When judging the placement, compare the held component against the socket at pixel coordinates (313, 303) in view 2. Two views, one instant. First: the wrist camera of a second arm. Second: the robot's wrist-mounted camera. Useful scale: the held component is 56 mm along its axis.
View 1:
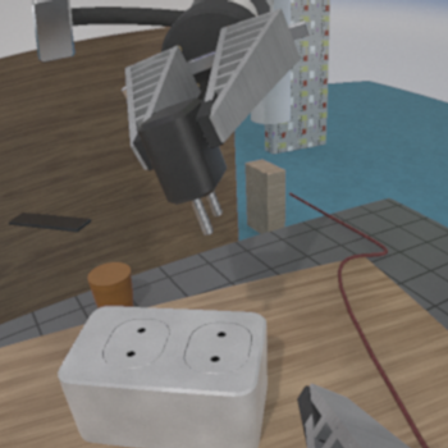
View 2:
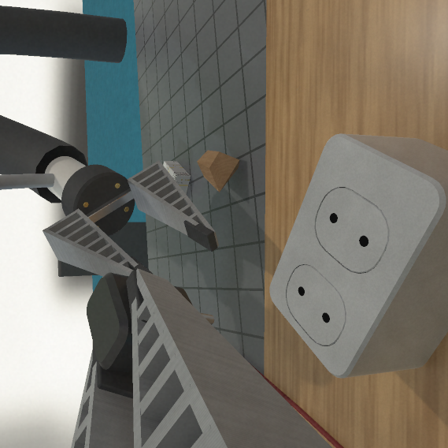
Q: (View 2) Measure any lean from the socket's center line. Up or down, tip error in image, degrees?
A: Down 11°

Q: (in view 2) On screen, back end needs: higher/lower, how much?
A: Lower, 11°

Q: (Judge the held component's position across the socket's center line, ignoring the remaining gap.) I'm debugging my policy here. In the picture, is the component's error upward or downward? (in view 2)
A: Downward

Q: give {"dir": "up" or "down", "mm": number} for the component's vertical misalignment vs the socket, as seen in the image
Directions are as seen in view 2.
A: {"dir": "down", "mm": 10.9}

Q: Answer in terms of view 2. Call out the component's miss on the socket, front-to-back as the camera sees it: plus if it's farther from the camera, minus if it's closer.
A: -12.1 mm

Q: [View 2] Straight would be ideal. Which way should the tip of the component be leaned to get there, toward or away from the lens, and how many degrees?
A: Toward the lens, 13°
